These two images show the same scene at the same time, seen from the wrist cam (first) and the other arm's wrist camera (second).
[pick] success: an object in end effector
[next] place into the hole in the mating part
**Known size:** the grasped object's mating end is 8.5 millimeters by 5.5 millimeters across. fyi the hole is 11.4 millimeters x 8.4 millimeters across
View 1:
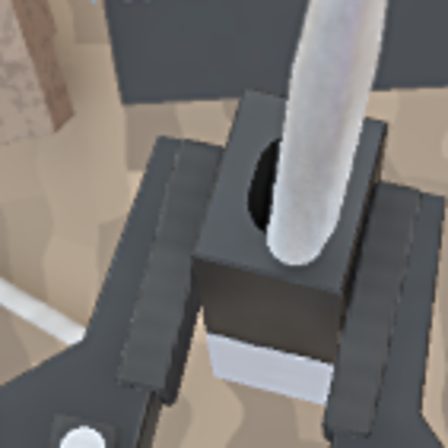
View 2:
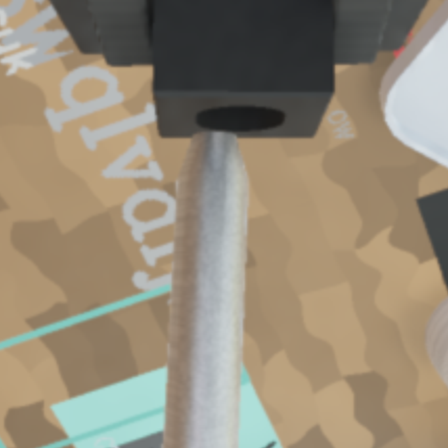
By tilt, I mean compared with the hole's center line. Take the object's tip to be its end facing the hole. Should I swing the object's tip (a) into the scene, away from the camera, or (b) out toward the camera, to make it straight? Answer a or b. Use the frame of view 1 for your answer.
a
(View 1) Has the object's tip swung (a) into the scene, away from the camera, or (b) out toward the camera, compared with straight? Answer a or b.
b
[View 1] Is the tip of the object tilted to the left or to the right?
The tip is tilted to the left.
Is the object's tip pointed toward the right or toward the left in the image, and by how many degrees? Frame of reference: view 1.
Toward the left, 3°
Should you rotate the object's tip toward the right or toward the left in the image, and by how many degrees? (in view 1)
Toward the right, 3°
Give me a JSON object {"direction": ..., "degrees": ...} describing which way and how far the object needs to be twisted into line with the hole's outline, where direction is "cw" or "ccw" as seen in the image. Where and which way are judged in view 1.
{"direction": "ccw", "degrees": 16}
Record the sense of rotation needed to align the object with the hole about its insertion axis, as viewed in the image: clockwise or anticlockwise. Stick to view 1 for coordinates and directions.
anticlockwise
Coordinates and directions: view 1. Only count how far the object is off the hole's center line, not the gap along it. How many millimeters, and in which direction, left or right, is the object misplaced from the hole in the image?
1.0 mm, right
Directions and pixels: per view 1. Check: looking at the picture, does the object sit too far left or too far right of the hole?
Too far right
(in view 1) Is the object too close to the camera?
Yes.
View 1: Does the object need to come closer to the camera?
No.
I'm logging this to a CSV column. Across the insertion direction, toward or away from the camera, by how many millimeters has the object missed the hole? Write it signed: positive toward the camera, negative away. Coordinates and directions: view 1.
6.2
